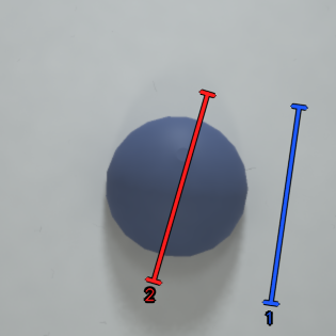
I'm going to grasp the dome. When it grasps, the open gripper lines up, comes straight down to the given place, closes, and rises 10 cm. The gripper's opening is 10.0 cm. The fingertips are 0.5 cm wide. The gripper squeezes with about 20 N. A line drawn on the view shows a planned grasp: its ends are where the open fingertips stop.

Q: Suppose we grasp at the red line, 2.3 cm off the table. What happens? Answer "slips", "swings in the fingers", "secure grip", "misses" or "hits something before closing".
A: slips
